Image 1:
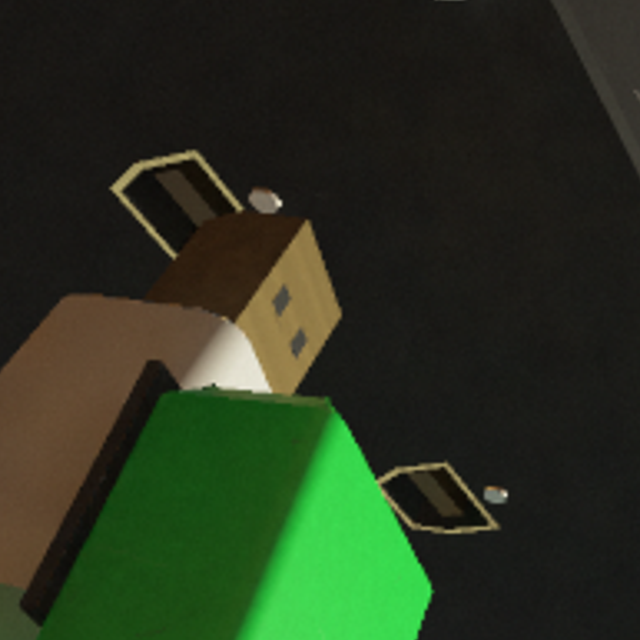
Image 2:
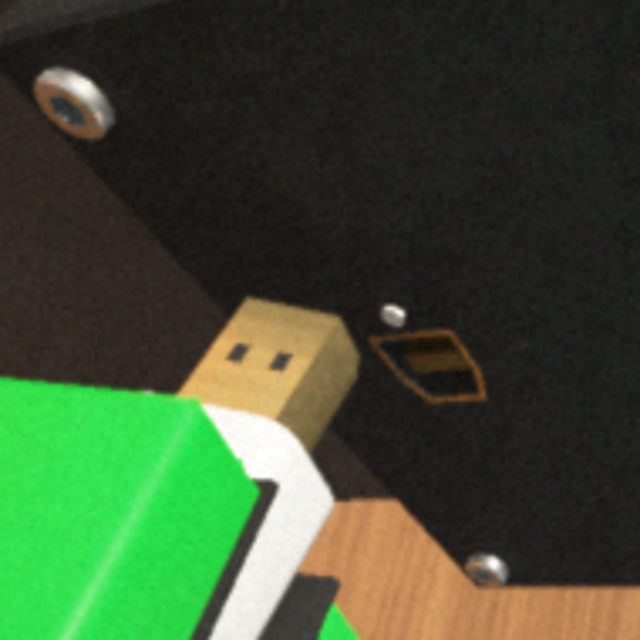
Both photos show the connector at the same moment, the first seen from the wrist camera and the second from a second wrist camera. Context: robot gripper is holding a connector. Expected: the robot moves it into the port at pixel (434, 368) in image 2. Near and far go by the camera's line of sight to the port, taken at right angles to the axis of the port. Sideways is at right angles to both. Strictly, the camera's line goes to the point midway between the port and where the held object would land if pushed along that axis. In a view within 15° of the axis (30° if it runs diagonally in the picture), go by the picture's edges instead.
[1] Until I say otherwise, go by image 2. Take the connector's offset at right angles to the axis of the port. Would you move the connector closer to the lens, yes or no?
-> No

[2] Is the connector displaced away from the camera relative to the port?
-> No

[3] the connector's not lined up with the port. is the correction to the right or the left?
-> to the right

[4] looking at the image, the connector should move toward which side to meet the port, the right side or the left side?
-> the right side

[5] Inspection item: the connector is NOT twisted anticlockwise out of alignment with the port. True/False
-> True

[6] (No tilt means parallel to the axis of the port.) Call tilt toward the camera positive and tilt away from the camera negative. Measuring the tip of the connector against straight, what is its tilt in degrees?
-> +3°
